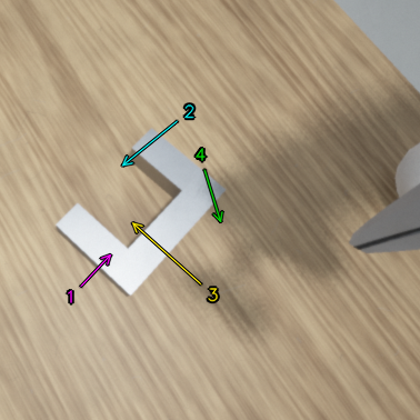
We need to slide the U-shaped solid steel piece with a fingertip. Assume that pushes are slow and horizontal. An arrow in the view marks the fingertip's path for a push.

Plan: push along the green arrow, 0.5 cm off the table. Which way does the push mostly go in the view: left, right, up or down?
down

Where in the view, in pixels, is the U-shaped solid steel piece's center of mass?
[146, 217]

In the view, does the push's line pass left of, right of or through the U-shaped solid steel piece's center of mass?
Right of it

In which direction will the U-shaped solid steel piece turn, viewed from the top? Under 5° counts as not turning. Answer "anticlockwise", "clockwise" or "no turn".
clockwise
